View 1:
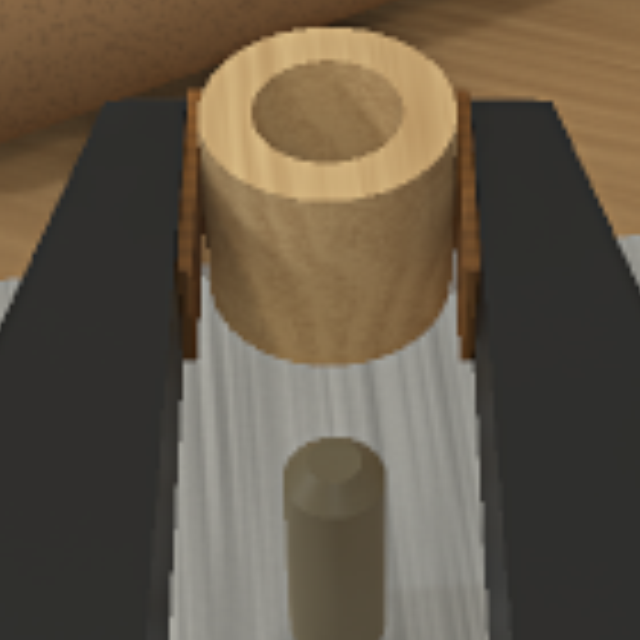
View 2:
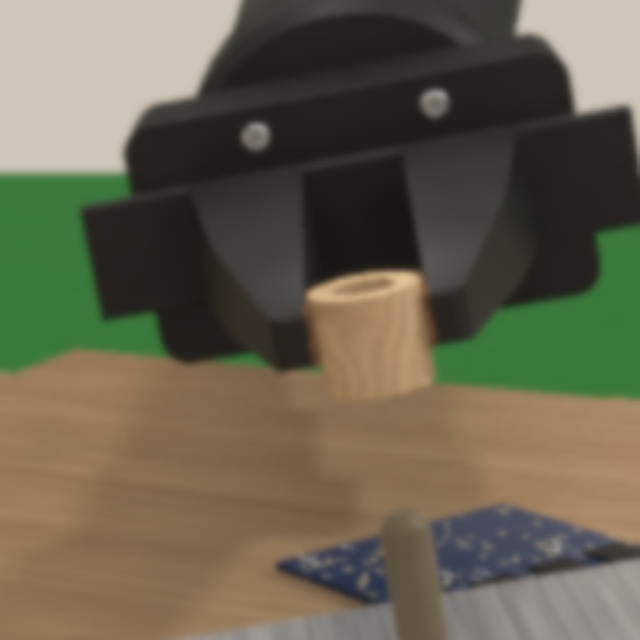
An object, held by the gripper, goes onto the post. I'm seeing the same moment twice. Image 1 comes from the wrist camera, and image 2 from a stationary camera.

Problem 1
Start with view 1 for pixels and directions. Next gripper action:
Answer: It's lined up and straight, so push it straight on.
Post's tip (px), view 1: (334, 461)
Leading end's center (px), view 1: (330, 278)
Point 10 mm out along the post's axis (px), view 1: (332, 373)
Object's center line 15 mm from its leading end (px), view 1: (327, 116)
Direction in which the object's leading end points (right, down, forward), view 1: [0.01, 0.72, 0.70]
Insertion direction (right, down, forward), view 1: [0.02, 0.72, 0.70]
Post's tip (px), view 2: (402, 513)
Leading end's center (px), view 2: (380, 384)
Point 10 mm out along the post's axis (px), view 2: (391, 451)
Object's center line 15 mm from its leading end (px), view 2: (364, 289)
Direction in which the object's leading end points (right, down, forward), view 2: [0.19, 0.96, 0.20]
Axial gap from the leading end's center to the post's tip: 2.05 cm
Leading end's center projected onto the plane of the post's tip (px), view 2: (401, 511)
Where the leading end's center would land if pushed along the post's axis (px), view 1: (334, 467)
